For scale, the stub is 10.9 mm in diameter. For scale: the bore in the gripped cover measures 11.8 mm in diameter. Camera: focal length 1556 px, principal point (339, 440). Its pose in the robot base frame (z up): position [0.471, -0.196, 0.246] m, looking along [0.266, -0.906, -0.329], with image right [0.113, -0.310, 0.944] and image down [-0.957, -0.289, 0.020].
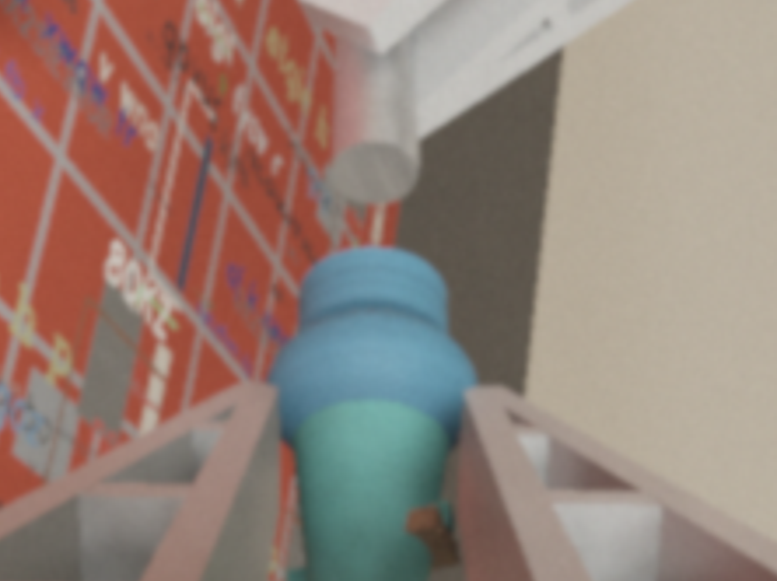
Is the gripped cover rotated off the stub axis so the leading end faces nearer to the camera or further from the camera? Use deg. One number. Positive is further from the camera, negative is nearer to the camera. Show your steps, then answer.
If it were straight, the gripped cover would be seen about 49° from end-on
It's seen about 49° from end-on
Its tail end leans 49 - 49 = 0°
=> 0
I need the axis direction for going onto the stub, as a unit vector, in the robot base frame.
[0.93, -0.31, -0.19]
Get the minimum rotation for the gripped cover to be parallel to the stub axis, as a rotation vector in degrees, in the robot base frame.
[0, 0, 0]
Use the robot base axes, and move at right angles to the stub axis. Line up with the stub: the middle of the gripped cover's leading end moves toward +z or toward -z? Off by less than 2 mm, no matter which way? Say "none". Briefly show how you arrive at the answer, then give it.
Move to the right ≈ 0.0 mm, along [0.09, -0.30, 0.95]
Move further from the camera ≈ 0.0 mm, along [-0.35, -0.90, -0.25]
z: 0.0 × 0.95 + 0.0 × -0.25 = 0.0 mm
=> none
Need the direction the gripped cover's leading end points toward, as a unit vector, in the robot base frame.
[0.93, -0.31, -0.19]
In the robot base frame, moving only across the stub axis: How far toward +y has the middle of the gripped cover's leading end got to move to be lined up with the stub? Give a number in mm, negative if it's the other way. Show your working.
Move to the right ≈ 0.0 mm, along [0.09, -0.30, 0.95]
Move further from the camera ≈ 0.0 mm, along [-0.35, -0.90, -0.25]
y: 0.0 × -0.3 + 0.0 × -0.9 = 0.0 mm
=> 0.0
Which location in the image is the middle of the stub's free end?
(374, 173)
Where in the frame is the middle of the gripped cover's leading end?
(372, 296)
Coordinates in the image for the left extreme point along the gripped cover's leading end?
(298, 295)
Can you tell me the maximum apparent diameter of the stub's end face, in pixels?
87 px
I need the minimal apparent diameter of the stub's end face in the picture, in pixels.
63 px
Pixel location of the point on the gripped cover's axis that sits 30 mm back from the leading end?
(369, 508)
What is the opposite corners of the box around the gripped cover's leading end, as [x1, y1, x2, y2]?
[298, 245, 446, 343]
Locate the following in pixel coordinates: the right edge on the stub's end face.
(417, 173)
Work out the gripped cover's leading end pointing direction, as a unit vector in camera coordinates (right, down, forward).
[0.02, -0.81, 0.59]
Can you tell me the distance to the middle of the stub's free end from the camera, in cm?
19.9 cm
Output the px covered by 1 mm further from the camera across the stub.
5.8
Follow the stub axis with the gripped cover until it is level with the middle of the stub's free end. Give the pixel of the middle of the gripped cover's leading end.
(374, 173)
